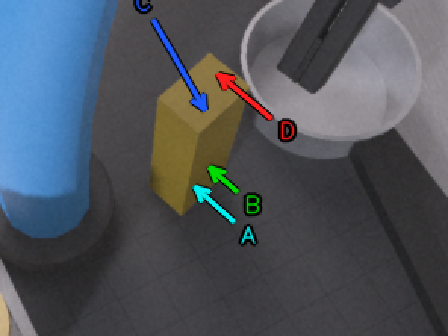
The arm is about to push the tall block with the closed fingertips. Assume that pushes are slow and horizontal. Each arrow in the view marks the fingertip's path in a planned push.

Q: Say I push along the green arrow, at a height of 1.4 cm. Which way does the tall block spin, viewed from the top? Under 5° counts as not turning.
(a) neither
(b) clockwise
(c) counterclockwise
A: c
